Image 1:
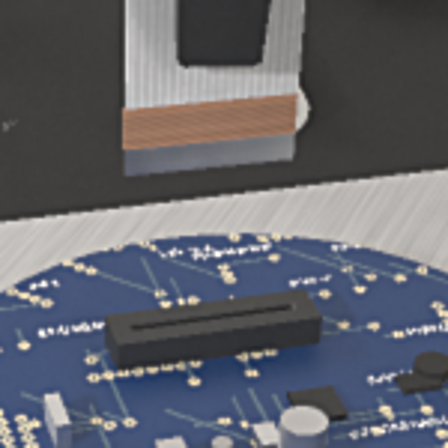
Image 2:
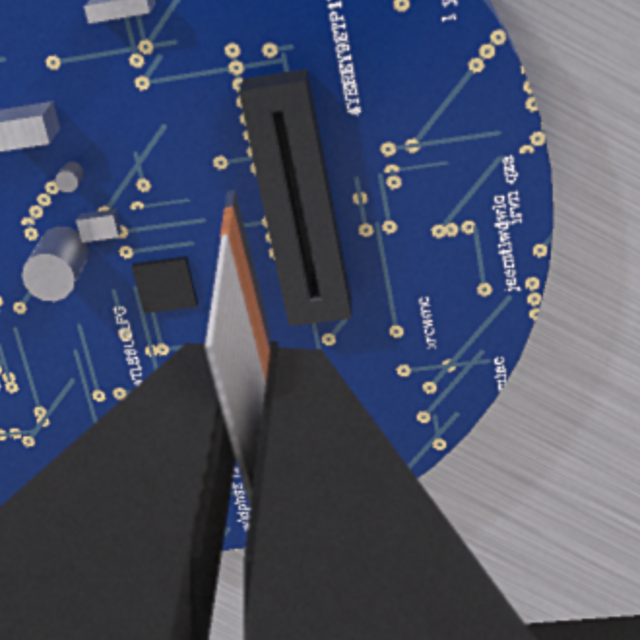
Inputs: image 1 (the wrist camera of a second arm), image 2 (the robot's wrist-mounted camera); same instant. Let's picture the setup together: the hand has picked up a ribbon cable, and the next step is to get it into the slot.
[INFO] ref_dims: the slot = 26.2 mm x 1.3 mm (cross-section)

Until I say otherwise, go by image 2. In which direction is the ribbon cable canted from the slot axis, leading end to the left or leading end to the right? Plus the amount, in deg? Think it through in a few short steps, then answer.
Leading end at (259, 299)
20 mm back along its center line: (250, 413)
If it were straight, that would be at (238, 410)
The difference has a component of 12.6 px to the right
At about 11.28 px/mm, that's 12.6 / 11.28 = 1.1 mm
Its rear end leans asin(1.1 / 20) = 3° that way, so its leading end points to the left
Answer: 3° left
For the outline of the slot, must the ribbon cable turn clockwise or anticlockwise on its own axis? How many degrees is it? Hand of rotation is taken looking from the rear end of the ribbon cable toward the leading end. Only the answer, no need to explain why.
1° clockwise
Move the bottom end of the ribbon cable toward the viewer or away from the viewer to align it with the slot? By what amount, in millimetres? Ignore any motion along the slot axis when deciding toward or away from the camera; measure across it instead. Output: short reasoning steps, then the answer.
Image 2: leading end at (259, 299), slot at (296, 208)
Image 1: leading end at (209, 166), slot at (213, 316)
Let g be the gap along the axis, d the offset away from image 2's camera, and s the offset to the right in image 2
s ≈ -2.5 mm
In image 2 it looks 10.0 mm out along the axis: 0.42 g + 0.91 d + 0.02 s = 10.0
In image 1 it looks 21.3 mm out along the axis: 0.84 g - 0.01 d + 0.55 s = 21.3
Solving: g = 27.0 mm, d = -1.4 mm
Answer: 1.4 mm away
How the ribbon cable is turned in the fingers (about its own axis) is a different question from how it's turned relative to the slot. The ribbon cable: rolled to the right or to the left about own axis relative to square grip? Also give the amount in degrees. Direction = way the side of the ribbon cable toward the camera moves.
13° left
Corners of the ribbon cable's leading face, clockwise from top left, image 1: (125, 173), (289, 156), (291, 159), (127, 176)
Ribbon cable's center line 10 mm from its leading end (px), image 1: (212, 100)
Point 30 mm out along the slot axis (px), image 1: (221, 140)
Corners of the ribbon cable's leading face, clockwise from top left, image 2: (227, 193), (235, 192), (288, 399), (280, 400)
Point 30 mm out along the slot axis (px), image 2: (278, 330)
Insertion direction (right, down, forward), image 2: [0.11, -0.34, 0.93]
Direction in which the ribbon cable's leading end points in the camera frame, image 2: [0.06, -0.35, 0.93]
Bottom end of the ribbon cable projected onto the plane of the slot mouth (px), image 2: (278, 194)
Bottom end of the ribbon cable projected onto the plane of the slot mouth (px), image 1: (203, 324)
